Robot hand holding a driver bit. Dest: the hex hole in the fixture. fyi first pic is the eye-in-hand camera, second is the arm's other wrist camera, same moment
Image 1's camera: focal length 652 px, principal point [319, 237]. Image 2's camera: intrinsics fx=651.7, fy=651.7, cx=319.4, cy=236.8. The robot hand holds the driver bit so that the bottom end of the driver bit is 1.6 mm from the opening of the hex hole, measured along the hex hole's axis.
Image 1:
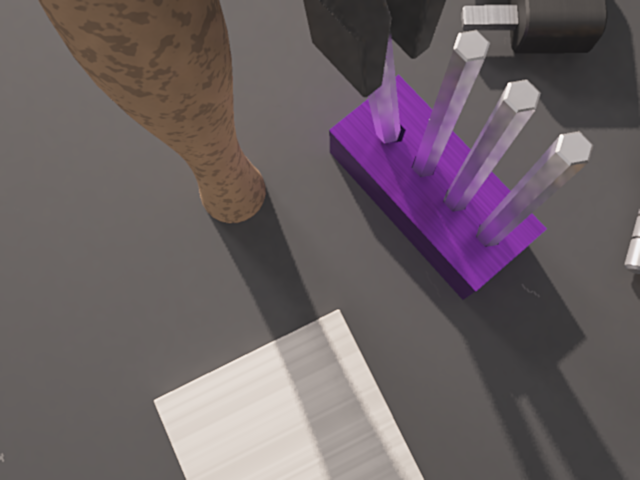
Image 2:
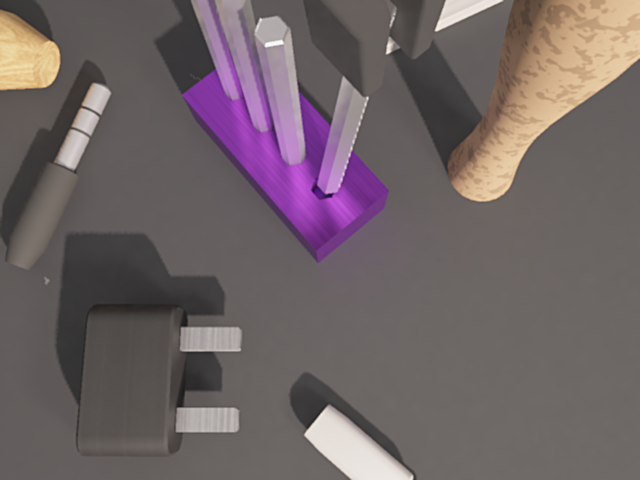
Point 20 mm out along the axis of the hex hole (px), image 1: [399, 102]
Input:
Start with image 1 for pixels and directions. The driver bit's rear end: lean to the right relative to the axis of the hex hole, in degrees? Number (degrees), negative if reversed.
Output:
-6
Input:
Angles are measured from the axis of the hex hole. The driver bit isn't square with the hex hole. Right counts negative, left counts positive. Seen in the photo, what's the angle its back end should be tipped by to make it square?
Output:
-6°
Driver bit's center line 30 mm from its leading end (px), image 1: [382, 98]
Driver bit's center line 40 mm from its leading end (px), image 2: [349, 110]
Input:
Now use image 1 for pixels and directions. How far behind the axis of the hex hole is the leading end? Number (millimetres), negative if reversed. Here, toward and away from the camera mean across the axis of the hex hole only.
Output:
-1
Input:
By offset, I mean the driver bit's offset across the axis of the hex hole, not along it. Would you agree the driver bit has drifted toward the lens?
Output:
Yes
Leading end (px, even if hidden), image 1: [388, 132]
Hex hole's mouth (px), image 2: [323, 188]
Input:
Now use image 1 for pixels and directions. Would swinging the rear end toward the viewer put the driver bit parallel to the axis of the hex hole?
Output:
No
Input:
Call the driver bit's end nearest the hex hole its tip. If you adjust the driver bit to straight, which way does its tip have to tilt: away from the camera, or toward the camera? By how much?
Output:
Toward the camera, 8 degrees
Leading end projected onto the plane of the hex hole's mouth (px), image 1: [387, 134]
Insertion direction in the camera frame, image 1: [0.02, 0.23, 0.97]
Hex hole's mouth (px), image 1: [393, 132]
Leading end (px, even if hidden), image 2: [329, 183]
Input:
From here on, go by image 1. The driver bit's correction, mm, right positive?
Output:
1 mm
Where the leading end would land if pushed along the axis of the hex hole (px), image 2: [329, 185]
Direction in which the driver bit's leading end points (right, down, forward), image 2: [-0.10, 0.33, 0.94]
